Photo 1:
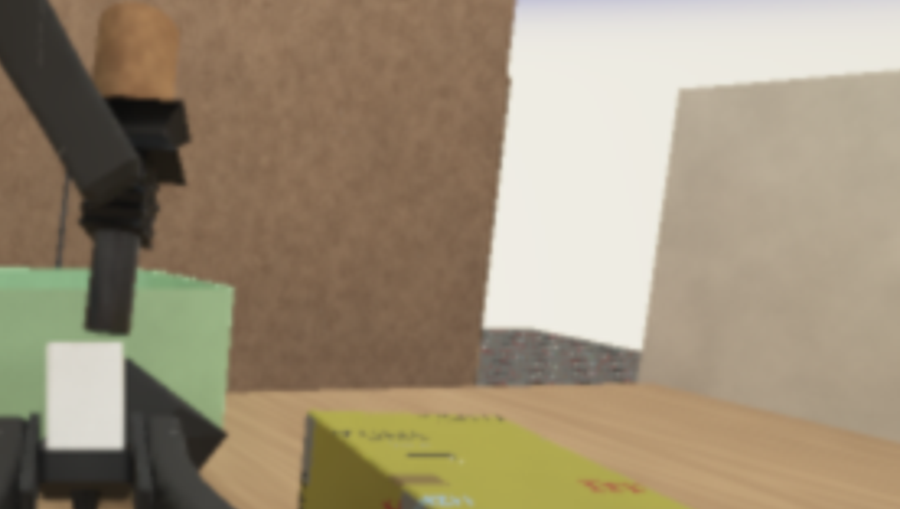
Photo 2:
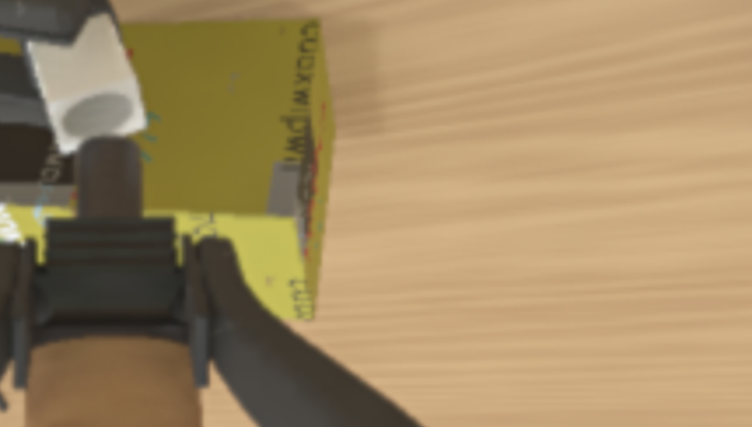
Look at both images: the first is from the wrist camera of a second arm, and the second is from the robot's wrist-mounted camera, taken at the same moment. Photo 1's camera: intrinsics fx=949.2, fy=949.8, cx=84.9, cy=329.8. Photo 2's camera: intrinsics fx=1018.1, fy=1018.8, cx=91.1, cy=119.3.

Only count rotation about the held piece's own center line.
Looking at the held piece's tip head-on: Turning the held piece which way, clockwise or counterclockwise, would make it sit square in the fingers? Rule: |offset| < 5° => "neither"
neither
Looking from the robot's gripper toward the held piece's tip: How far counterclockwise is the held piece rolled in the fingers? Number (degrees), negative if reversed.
0.0
